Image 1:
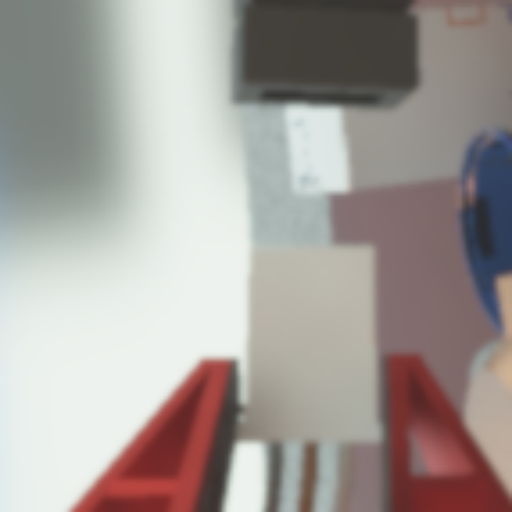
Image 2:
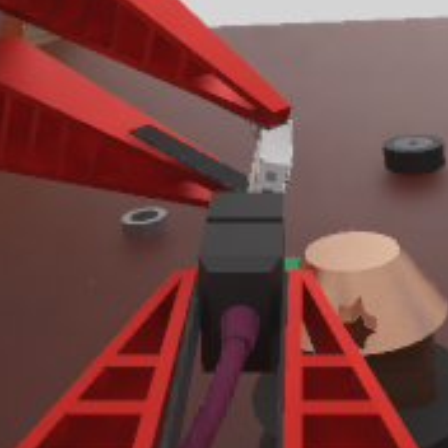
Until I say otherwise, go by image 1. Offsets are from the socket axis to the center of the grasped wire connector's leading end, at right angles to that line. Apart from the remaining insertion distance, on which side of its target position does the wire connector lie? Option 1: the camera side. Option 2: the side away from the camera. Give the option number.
2

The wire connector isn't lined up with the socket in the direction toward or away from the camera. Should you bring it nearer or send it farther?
Nearer

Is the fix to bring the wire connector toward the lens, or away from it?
Toward the lens, 2.6 mm.

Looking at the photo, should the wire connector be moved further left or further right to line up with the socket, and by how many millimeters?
Further right, 1.0 mm

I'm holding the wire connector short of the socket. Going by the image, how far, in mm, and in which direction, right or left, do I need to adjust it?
1.0 mm, right
